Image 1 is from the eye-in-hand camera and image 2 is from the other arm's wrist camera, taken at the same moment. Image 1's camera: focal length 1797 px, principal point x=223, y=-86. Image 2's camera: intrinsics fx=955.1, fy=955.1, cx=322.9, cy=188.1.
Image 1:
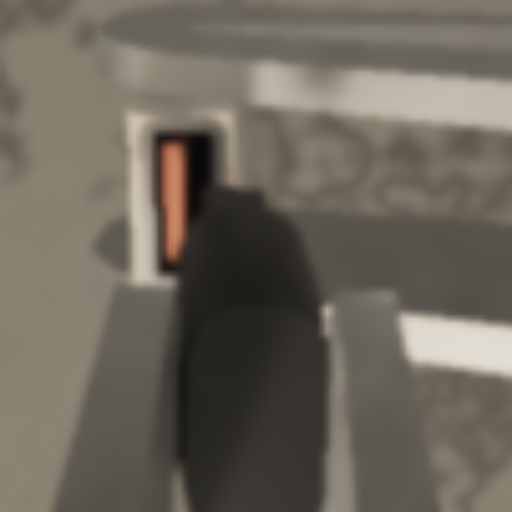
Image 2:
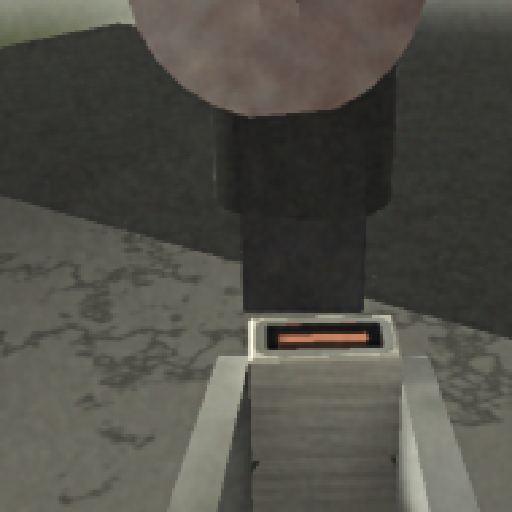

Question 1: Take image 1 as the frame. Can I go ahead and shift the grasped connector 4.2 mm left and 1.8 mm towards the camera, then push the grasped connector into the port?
No. Swing the grasped connector's tail end 4° left, pivoting on its leading end. Roll it 3° counterclockwise, as seen from its tail end. Then make that move, and guide it straight in.

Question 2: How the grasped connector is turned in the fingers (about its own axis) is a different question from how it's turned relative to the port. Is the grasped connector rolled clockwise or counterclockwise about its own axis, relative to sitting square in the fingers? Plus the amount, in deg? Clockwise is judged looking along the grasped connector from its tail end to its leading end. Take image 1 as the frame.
0°

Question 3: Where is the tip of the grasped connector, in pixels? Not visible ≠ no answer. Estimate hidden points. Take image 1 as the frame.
x=231, y=260

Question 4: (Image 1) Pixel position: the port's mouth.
x=184, y=205

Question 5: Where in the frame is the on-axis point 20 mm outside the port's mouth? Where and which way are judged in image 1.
x=170, y=290

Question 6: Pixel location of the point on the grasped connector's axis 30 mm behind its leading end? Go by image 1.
x=256, y=422

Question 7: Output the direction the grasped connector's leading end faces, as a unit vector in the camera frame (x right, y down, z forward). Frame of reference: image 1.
[-0.05, -0.14, 0.99]

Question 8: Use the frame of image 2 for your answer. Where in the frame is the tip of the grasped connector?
x=303, y=300

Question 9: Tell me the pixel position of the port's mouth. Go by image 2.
x=324, y=336

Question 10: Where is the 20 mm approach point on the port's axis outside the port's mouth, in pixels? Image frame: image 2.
x=325, y=164

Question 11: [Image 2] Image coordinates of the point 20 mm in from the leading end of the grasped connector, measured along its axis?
x=303, y=119

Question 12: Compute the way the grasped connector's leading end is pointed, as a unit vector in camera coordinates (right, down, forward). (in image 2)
[-0.01, 0.88, 0.47]

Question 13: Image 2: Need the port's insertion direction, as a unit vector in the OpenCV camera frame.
[-0.01, 0.92, 0.40]

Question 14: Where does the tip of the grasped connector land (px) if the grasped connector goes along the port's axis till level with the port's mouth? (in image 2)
x=303, y=357

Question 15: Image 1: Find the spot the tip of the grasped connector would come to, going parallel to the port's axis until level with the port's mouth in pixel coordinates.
x=233, y=232

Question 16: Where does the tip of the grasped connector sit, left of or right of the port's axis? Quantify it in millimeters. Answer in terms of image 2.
Left, 2.2 mm

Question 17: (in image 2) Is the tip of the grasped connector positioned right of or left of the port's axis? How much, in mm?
Left, 2.2 mm
